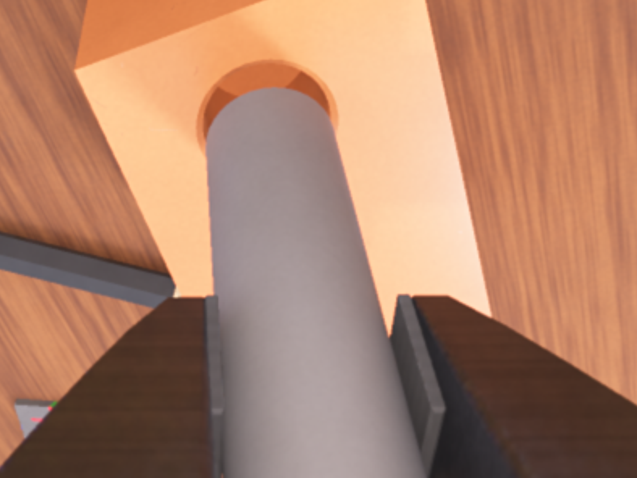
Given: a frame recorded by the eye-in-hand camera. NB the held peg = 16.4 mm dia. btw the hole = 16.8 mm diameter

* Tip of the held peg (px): (270, 147)
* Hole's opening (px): (267, 126)
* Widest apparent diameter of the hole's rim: 129 px
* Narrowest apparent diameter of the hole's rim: 114 px
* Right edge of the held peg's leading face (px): (334, 135)
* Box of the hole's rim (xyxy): [203, 66, 331, 182]
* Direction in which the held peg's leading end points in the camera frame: [0.00, -0.66, 0.76]
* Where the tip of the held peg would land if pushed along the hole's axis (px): (267, 127)
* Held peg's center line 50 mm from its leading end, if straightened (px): (315, 434)
